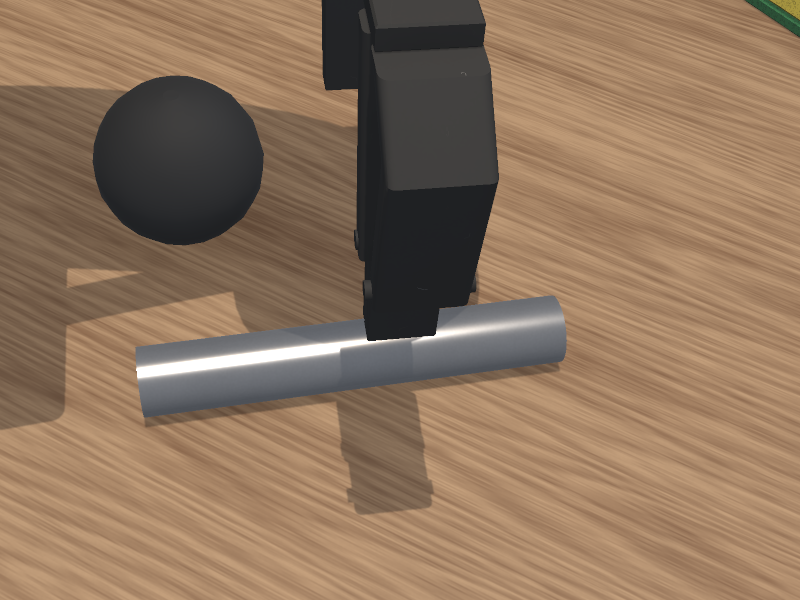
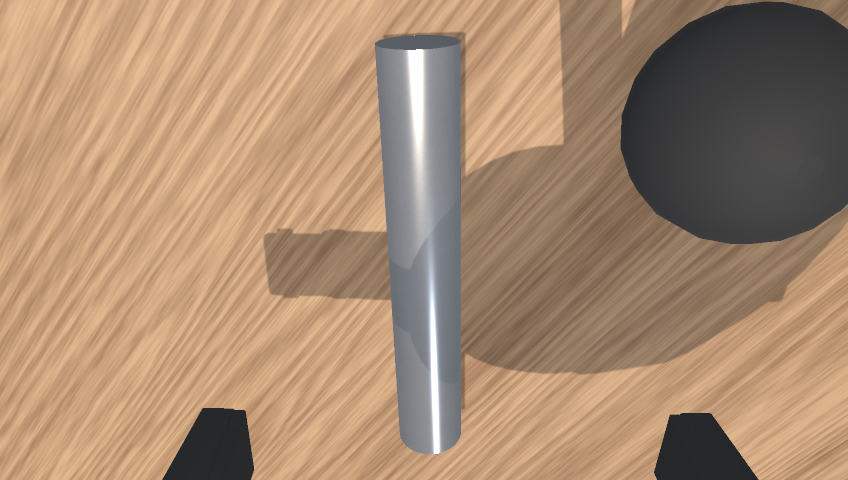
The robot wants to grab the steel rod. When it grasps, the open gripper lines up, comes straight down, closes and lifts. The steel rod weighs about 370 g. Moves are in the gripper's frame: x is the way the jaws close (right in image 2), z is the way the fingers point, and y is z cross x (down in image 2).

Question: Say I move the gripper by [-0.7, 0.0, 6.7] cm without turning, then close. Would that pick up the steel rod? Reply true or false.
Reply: true
